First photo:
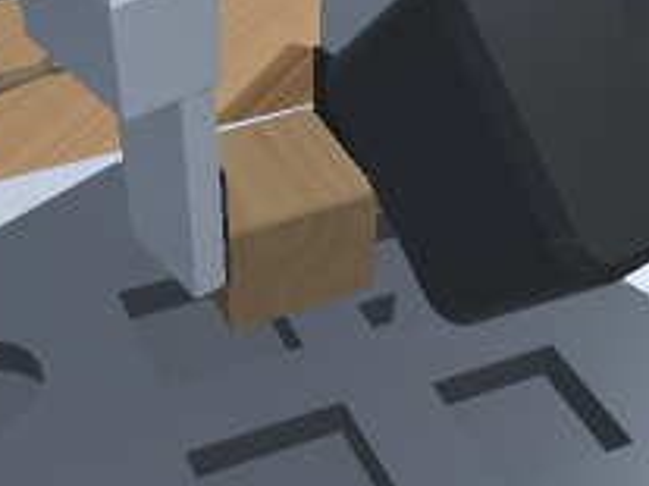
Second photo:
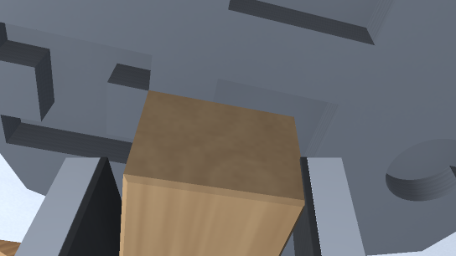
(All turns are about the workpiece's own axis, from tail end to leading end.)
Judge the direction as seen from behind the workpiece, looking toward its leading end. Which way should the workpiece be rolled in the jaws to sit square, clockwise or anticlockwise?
Anticlockwise
